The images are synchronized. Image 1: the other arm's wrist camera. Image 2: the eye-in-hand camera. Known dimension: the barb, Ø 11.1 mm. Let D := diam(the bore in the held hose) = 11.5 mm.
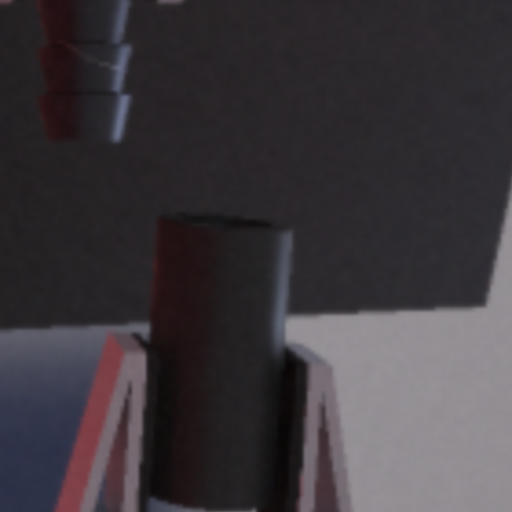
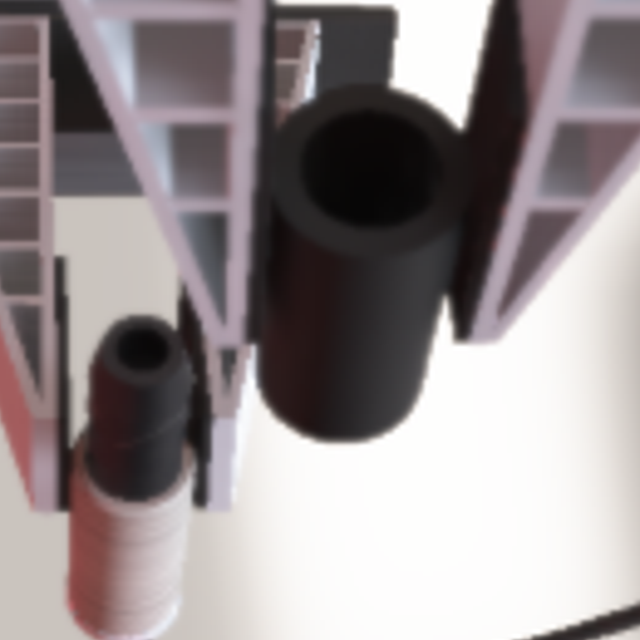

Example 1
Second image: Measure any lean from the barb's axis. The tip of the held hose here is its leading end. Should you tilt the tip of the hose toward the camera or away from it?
toward
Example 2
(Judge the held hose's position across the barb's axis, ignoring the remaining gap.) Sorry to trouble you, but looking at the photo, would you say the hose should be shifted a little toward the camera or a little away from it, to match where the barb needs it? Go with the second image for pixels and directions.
away
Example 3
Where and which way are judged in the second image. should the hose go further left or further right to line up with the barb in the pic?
further left
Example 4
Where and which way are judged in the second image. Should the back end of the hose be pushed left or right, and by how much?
Right, 3.1°
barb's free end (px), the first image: x=84, y=140
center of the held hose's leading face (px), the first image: x=225, y=221
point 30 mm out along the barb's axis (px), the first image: x=84, y=395
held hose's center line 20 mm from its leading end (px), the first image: x=213, y=380
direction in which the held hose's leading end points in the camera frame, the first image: [0.07, -1.00, -0.04]
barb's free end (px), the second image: x=142, y=349
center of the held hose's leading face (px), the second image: x=339, y=370
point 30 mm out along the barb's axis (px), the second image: x=157, y=164
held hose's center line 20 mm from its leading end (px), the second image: x=356, y=260
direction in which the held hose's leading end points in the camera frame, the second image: [0.00, 0.41, 0.91]
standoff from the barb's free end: 10 mm
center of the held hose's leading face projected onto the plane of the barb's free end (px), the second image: x=326, y=422
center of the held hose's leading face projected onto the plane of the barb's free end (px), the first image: x=224, y=141
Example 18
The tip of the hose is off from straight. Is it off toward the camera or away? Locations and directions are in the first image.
toward
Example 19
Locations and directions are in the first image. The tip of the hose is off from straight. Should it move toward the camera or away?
away
